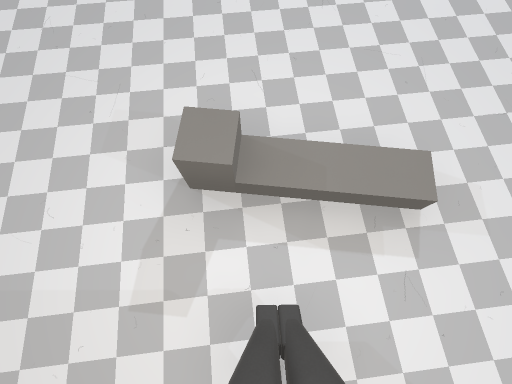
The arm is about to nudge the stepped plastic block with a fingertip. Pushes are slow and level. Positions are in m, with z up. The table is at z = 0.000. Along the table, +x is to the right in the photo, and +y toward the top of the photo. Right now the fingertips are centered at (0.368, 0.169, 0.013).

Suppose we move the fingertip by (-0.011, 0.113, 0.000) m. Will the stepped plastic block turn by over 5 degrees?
Yes.
